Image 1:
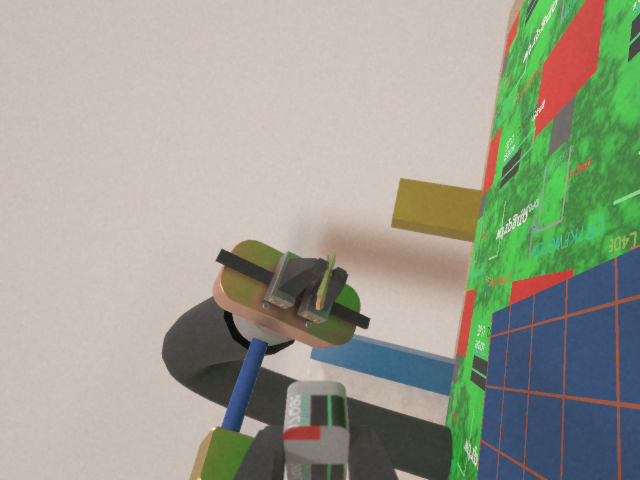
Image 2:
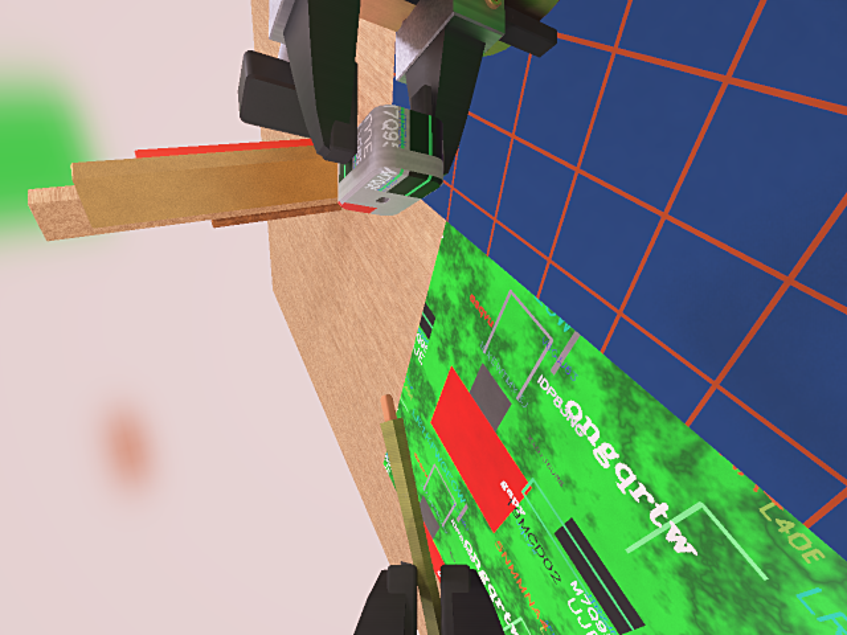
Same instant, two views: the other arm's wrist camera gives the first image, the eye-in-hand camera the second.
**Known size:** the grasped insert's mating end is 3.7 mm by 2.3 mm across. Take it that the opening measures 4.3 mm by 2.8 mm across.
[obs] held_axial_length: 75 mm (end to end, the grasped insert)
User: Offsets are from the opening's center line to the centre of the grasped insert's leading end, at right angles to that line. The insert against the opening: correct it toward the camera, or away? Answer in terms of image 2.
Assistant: away

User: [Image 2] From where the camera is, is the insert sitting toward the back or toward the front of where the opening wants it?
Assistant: front

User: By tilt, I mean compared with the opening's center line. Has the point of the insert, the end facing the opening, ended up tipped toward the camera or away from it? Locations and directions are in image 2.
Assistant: Away from it

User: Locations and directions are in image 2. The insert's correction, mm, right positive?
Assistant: -0.8 mm

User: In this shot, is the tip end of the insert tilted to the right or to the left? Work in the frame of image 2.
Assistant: It's tilted to the left.

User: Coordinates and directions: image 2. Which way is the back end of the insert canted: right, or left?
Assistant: It's canted right.
